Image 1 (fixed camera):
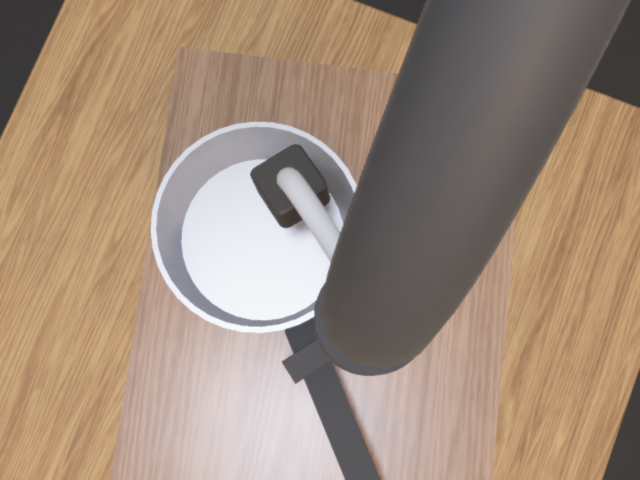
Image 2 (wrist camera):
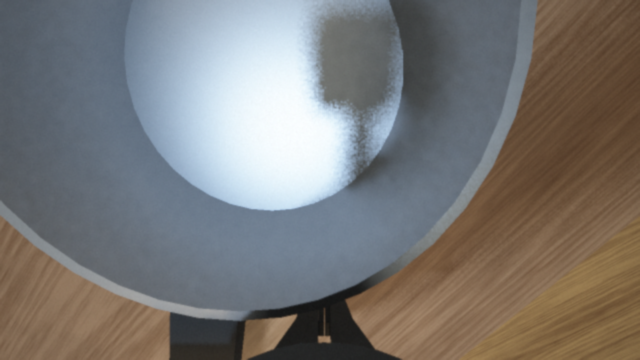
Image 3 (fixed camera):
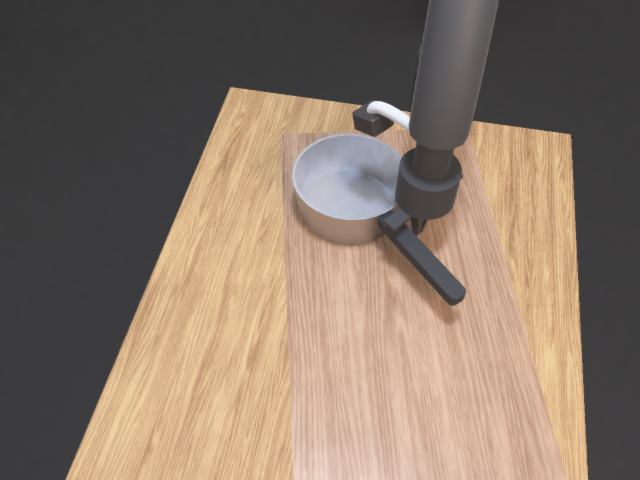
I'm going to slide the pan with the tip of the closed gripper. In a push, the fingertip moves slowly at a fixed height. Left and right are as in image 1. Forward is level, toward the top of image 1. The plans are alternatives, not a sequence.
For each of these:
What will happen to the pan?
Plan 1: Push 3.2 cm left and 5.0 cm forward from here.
It slides, and turns counterclockwise by about 5° (seen from above).
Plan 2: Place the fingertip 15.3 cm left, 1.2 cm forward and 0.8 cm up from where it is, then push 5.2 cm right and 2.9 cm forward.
It slides along with almost no turn.
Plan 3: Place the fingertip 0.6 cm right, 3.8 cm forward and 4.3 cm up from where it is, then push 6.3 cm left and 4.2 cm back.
It slides, and turns clockwise by about 15° (seen from above).
